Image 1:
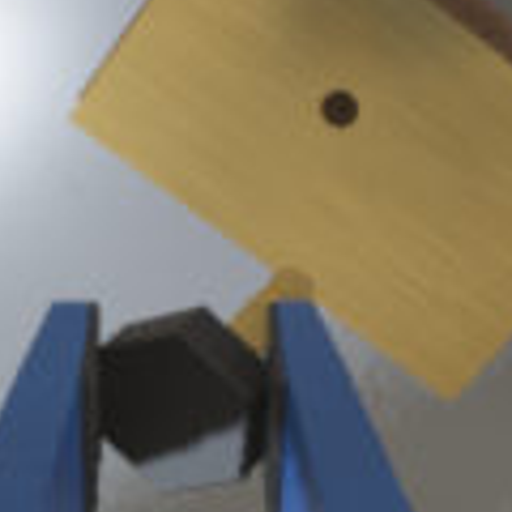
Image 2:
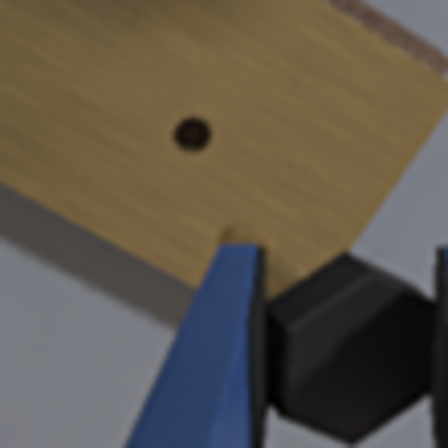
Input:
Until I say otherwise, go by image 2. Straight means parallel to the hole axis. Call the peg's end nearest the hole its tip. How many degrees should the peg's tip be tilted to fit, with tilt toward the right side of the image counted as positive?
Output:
13.3°

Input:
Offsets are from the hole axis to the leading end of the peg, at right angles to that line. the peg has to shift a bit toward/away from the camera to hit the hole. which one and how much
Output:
away, 5.8 mm

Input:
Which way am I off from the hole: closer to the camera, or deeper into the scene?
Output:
Closer to the camera.
